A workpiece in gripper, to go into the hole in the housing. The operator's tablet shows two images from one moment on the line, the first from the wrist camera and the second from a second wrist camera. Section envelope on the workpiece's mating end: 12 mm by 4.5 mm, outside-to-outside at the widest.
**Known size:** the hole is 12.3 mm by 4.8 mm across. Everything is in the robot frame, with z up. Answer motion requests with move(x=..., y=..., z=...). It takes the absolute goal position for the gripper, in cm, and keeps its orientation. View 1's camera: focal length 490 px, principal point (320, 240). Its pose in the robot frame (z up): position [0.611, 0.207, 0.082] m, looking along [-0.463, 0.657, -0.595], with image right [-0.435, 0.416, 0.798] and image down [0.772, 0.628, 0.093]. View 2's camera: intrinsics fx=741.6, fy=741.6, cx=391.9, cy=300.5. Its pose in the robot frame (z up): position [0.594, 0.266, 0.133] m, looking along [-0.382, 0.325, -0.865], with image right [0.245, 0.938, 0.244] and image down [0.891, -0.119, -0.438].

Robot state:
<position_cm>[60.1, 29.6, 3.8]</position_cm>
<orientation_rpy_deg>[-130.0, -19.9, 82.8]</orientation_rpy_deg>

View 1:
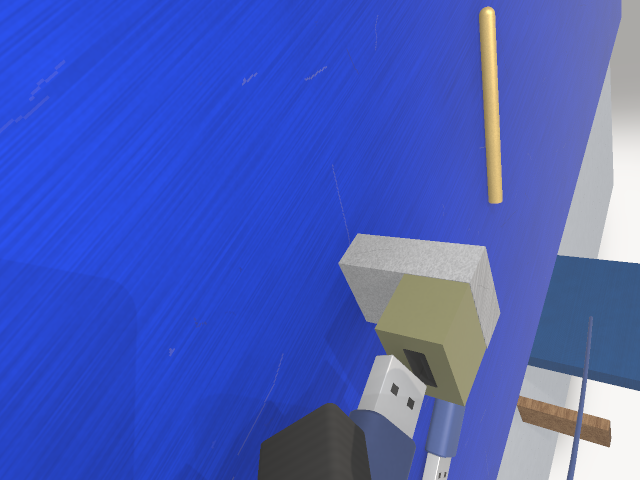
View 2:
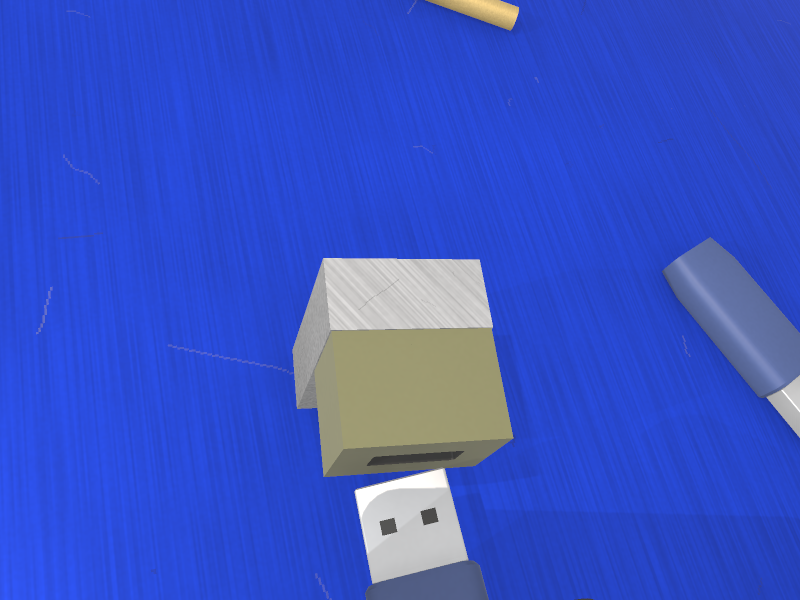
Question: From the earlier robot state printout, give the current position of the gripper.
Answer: [60.1, 29.6, 3.8]
